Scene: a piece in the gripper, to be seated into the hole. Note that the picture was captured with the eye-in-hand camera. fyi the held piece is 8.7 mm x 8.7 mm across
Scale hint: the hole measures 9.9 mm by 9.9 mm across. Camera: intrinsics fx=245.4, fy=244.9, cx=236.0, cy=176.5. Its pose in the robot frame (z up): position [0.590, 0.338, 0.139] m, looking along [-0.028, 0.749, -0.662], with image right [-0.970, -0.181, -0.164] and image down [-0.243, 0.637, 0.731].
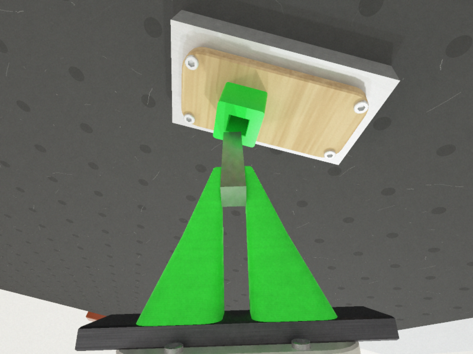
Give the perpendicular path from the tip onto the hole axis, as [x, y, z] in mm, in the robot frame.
[-0.6, -7.6, 0.0]

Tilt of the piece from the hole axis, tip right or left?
Left

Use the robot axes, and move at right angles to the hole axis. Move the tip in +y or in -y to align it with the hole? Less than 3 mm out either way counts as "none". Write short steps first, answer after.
Move right ≈ 0.4 mm, along [-1.00, 0.04, 0.00]
Move away from the camera ≈ -7.6 mm, along [0.04, 1.00, 0.00]
y: 0.4 × 0.04 + -7.6 × 1.0 = -7.6 mm
Answer: -y

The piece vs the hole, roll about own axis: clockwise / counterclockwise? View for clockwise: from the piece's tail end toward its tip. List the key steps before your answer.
Across its tip, its midline runs from x=223, y=140 to x=241, y=139
Matched to the hole, that would run from x=224, y=138 to x=241, y=141
So it's rolled about 13° counterclockwise
Answer: Counterclockwise

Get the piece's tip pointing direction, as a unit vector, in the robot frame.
[0.13, 0.28, -0.95]

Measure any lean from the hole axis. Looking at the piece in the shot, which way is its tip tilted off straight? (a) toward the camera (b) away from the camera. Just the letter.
b

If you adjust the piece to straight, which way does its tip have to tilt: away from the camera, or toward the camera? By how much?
Toward the camera, 16 degrees

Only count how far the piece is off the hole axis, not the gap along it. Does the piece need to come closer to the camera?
Yes.

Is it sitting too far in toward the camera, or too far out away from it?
Too far out away from it

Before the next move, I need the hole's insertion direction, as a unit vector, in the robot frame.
[0.00, 0.00, -1.00]

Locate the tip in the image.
x=232, y=139

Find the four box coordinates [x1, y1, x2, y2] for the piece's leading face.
[223, 131, 241, 148]

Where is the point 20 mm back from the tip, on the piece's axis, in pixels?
x=232, y=159

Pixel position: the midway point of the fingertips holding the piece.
x=232, y=168

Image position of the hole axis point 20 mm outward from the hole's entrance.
x=229, y=153

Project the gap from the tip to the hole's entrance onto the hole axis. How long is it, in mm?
2.0 mm

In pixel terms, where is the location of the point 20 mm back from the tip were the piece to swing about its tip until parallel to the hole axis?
x=224, y=168

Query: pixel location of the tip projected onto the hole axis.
x=236, y=128

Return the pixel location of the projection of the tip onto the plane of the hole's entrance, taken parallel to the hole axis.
x=233, y=137
